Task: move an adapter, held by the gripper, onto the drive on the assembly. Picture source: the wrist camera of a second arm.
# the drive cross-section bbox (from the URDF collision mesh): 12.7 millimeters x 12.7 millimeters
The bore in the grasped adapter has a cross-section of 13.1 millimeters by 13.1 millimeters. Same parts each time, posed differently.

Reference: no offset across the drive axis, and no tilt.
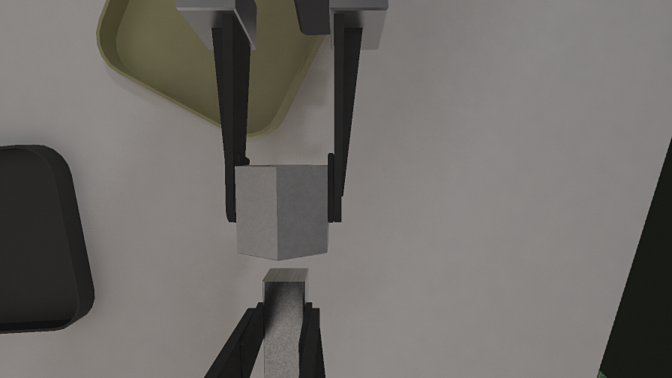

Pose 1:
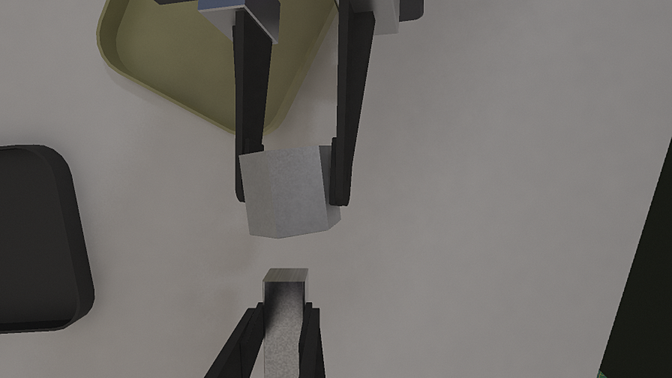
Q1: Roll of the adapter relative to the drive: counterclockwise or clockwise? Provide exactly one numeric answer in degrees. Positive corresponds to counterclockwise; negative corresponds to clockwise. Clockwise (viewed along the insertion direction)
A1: -15
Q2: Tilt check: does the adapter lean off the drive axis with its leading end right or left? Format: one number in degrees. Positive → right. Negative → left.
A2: 6
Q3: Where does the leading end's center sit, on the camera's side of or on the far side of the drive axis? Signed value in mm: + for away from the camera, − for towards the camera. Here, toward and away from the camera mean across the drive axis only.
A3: 5.2
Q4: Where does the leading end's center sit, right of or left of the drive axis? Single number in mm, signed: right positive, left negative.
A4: 3.5
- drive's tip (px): [286, 274]

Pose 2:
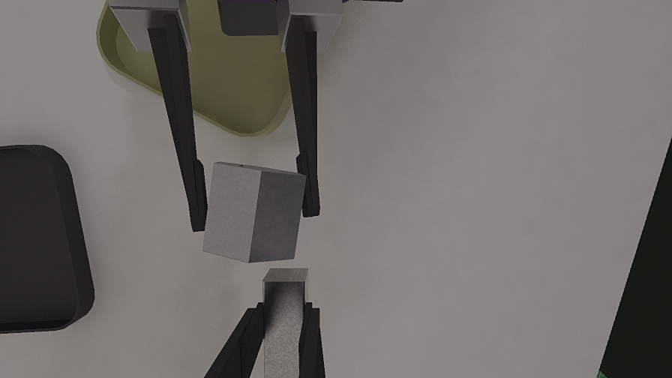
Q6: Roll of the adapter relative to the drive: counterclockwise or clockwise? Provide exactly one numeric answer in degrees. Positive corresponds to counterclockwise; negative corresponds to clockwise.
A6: 13
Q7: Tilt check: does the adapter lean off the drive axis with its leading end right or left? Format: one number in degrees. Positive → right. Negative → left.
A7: -9
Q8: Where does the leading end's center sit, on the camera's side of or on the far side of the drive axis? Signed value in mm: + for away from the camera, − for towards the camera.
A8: 2.3
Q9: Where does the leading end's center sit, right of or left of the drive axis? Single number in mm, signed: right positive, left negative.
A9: -10.9
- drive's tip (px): [286, 274]

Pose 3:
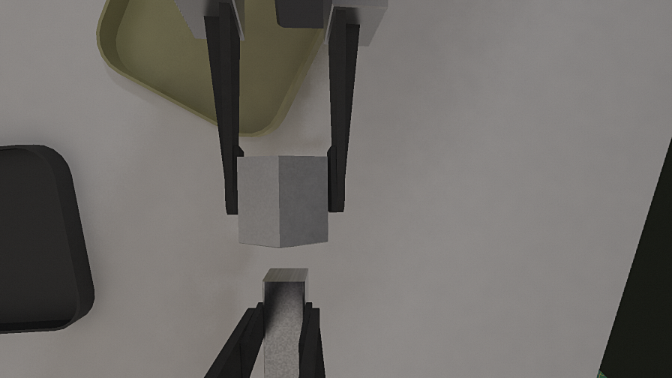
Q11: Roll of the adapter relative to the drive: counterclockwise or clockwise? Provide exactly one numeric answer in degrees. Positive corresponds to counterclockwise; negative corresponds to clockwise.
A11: 2
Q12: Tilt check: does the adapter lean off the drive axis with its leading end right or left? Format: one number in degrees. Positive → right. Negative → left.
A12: 0
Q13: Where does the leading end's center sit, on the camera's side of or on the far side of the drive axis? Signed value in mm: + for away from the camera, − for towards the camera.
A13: 1.5
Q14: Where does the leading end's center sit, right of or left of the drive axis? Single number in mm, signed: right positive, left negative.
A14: 0.2
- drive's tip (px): [286, 274]

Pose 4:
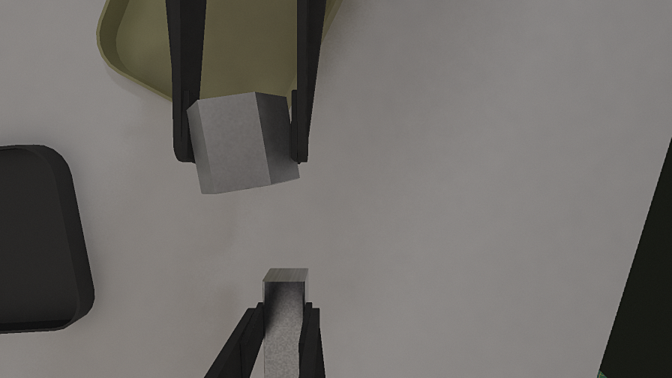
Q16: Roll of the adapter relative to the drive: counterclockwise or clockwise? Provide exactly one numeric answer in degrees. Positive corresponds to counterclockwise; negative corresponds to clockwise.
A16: -25
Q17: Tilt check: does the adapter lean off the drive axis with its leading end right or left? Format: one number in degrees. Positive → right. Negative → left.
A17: 9
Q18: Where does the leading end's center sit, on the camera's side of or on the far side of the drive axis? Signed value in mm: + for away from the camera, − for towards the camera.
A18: 2.4
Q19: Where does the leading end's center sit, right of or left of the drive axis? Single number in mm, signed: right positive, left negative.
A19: -10.2
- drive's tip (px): [286, 274]

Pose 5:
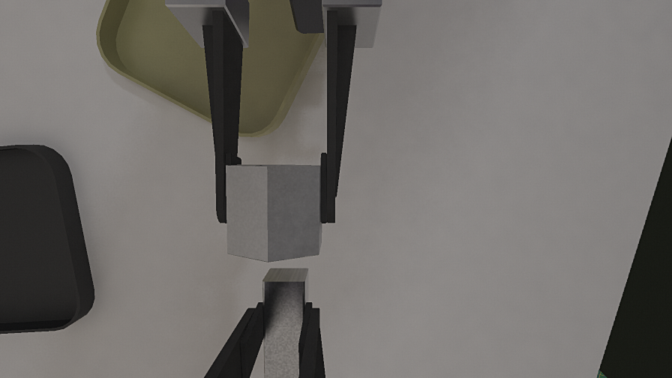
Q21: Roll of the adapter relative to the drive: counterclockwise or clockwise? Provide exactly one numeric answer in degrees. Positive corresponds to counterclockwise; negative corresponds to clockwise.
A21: 0
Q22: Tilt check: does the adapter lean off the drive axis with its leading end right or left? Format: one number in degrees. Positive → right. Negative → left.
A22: -1
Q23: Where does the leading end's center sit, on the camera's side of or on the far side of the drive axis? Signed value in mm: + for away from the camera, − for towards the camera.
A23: -1.5
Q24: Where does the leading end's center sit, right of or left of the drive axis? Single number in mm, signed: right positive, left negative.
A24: -2.5
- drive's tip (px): [286, 274]
